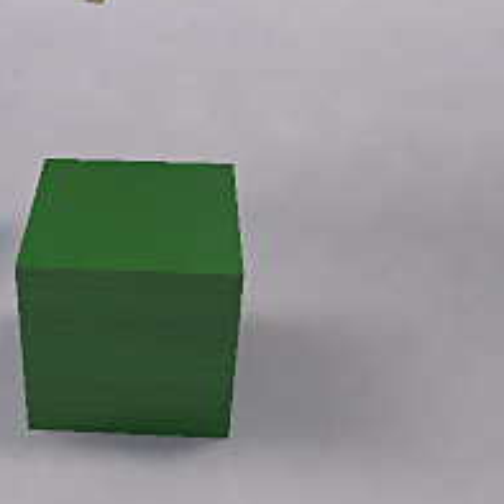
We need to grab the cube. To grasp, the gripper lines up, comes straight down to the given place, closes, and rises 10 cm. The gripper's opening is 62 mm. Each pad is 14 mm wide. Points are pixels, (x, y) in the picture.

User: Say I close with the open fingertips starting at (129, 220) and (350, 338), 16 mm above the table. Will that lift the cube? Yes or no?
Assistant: No
